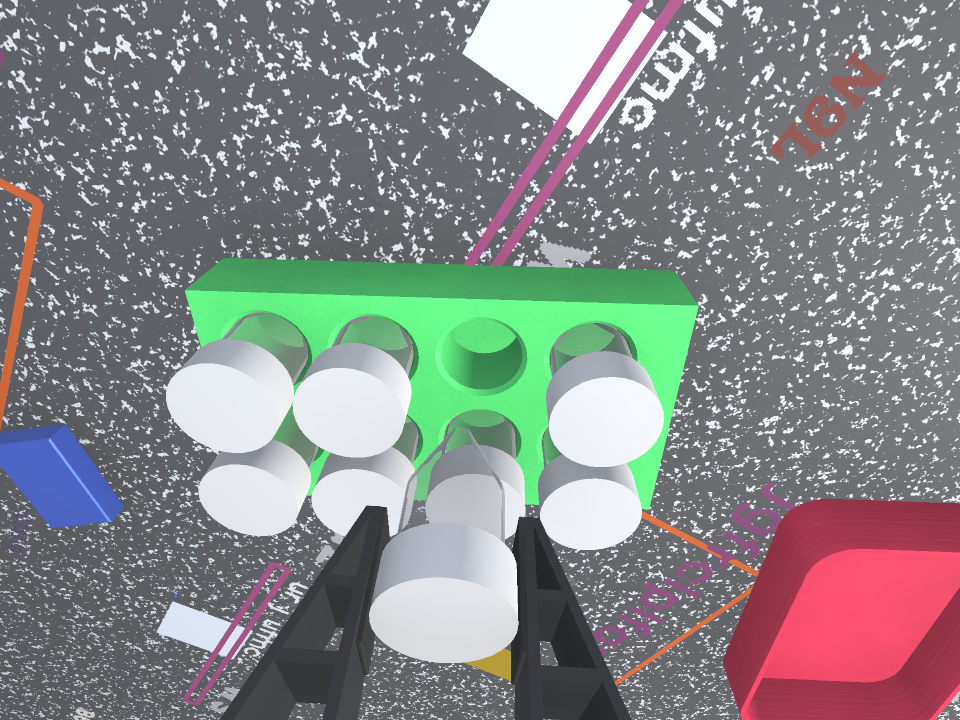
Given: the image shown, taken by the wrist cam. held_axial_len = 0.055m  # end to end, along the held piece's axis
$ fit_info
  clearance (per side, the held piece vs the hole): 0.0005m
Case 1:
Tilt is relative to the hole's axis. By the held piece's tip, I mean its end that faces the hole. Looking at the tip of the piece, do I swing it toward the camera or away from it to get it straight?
Away
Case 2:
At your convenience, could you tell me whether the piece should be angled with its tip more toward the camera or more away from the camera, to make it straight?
Away
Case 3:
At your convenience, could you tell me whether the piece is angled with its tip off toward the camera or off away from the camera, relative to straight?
Toward
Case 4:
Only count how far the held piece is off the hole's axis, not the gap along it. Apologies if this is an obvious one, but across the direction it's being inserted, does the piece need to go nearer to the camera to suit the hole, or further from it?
nearer
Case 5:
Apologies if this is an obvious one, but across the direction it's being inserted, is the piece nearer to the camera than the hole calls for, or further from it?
further
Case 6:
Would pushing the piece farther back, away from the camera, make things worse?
Yes
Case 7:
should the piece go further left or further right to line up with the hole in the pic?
further right
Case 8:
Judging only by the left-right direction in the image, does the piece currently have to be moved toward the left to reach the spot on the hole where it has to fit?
No
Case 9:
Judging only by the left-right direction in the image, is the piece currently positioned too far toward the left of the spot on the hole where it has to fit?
Yes
